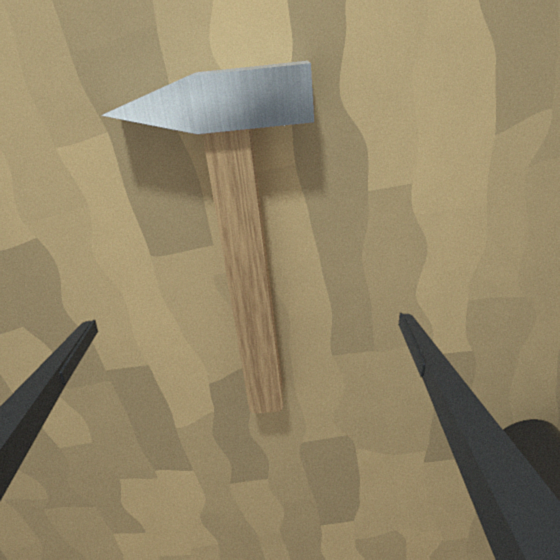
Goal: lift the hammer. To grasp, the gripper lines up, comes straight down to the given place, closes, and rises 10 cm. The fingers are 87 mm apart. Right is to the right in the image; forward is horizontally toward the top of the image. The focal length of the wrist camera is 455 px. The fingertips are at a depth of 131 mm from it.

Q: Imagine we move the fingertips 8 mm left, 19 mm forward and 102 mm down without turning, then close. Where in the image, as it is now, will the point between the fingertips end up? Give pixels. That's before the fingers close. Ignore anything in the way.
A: (240, 168)

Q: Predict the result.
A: It's held firmly, and lifts cleanly.
